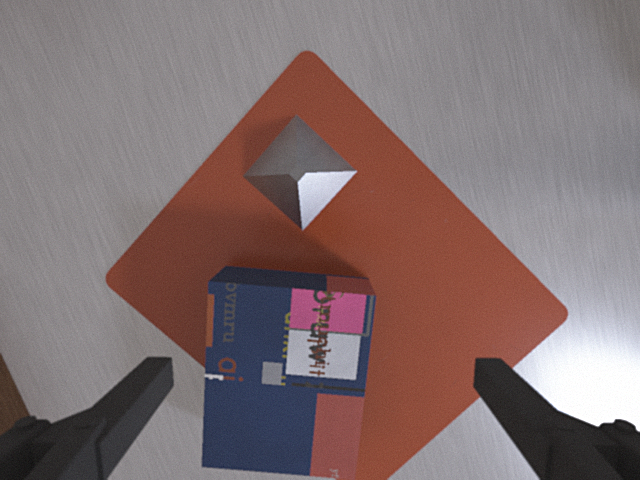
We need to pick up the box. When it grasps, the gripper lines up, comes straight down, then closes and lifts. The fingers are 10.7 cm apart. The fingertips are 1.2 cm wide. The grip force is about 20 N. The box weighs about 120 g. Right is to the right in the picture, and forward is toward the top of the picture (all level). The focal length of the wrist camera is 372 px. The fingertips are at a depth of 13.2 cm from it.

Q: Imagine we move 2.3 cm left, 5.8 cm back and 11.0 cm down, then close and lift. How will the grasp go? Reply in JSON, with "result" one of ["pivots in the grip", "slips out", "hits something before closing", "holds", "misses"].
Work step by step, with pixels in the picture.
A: Open fingertips: (209, 367) and (368, 368)
Their height above the table: 1.9 cm
Way in: clear.
The fingers overlap it by 2.1 cm from their tips.
Width at the pads: 10.0 cm
Once gripped, the pads press on it about 5° from head-on.
Weight: about 120 g
Center of mass: (287, 369), 0.1 cm horizontally from the middle of where it's gripped
The pads can hold that.
Answer: {"result": "holds"}
